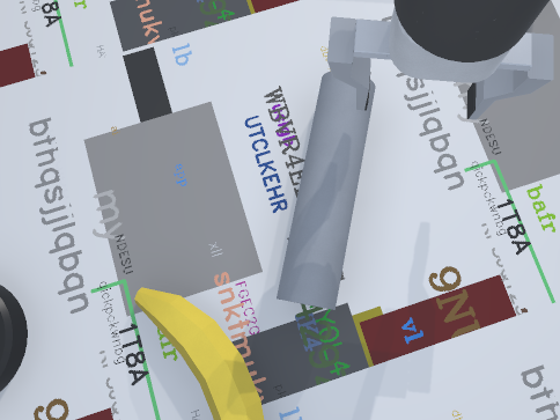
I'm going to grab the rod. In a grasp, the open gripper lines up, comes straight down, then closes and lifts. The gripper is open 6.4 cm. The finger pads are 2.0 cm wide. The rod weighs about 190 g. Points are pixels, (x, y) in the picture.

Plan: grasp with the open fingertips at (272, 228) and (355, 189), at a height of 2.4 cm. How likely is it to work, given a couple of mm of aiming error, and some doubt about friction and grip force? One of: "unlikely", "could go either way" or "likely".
unlikely
